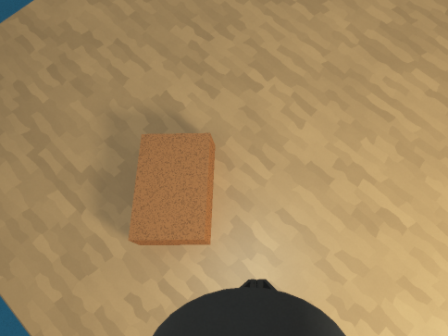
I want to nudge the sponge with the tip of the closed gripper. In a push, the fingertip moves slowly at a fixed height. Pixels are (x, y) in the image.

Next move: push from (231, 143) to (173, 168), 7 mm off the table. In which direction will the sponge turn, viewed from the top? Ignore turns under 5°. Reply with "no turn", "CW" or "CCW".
CCW
